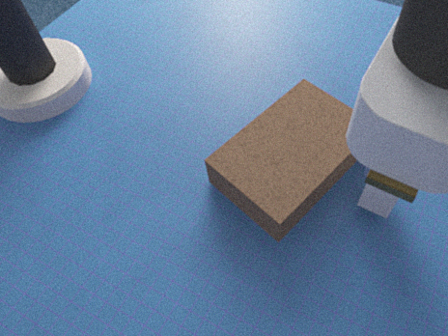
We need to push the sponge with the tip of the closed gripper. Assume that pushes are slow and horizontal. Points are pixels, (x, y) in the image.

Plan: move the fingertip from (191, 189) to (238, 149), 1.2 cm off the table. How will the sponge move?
It slides, and turns clockwise by about 20° (seen from above).
